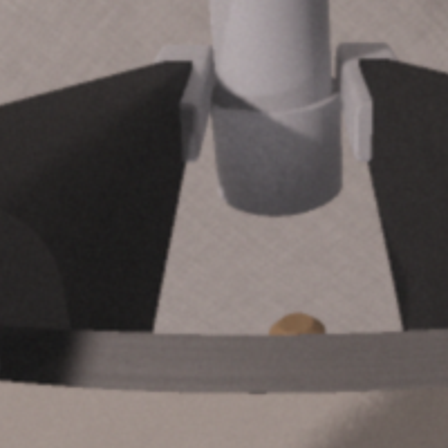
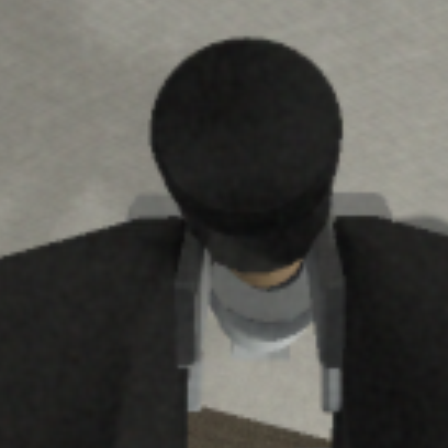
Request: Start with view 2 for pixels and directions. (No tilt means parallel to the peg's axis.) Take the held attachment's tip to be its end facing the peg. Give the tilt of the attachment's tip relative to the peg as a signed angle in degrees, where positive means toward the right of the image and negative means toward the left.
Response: +3.0°
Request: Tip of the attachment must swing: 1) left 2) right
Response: 1
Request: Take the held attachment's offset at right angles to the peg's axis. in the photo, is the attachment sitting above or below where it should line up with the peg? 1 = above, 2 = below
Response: 1
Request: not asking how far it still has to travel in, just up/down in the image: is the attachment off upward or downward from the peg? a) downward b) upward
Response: b
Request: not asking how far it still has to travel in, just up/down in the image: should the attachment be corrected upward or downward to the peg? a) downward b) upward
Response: a
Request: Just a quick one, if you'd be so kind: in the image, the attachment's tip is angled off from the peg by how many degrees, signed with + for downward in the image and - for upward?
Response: -2.8°
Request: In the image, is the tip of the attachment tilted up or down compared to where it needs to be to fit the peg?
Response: up
